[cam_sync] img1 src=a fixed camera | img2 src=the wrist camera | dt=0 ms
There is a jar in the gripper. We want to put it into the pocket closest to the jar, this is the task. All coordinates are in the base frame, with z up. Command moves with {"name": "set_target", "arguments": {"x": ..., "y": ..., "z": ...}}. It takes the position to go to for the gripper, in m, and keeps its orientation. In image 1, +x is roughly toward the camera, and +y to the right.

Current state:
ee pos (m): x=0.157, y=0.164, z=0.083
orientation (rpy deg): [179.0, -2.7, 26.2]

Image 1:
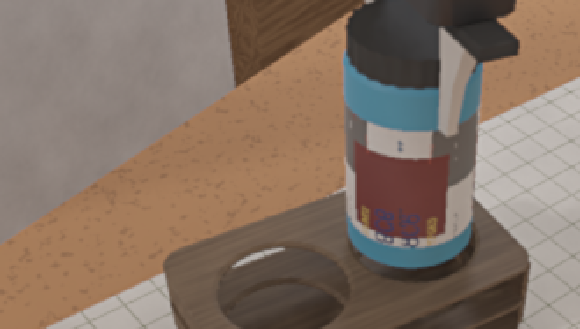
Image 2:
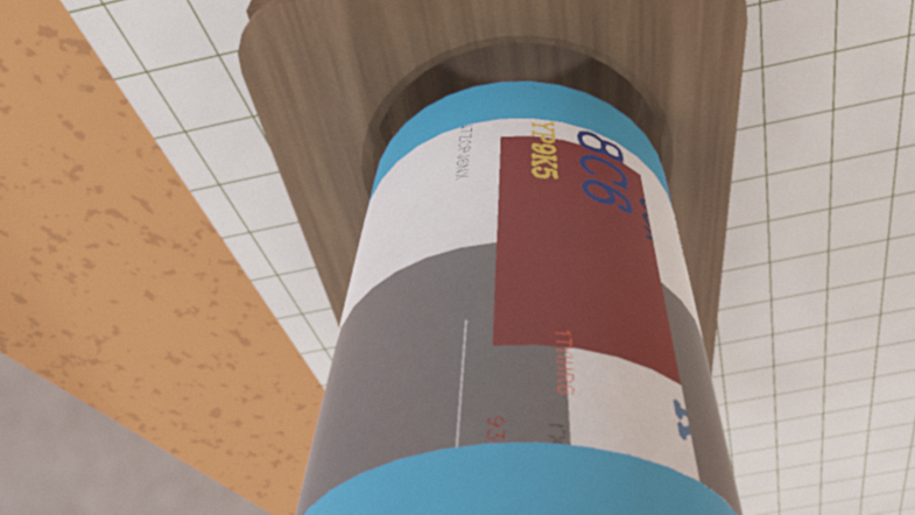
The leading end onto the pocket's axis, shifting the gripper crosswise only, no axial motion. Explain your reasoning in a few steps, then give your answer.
Now at x=0.157, y=0.164, z=0.083
Move by x=-0.001, y=0.002, z=0.000
x: 0.157 - 0.001 = 0.156
y: 0.164 + 0.002 = 0.166
z: 0.083 + 0.000 = 0.083
Answer: {"name": "set_target", "arguments": {"x": 0.156, "y": 0.166, "z": 0.083}}
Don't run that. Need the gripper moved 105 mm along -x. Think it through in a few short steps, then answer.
Now at x=0.157, y=0.164, z=0.083
Move by x=-0.105, y=0.000, z=0.000
x: 0.157 - 0.105 = 0.052
y: 0.164 + 0.000 = 0.164
z: 0.083 + 0.000 = 0.083
Answer: {"name": "set_target", "arguments": {"x": 0.052, "y": 0.164, "z": 0.083}}
